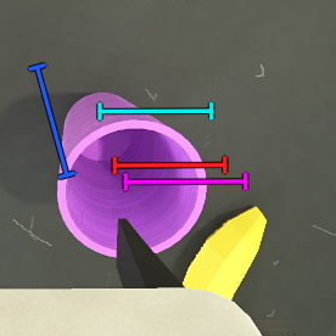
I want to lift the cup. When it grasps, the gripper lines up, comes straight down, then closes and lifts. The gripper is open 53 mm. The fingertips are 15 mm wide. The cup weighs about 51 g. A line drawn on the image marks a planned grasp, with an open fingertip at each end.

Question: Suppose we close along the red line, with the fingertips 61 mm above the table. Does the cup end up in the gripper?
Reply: Yes
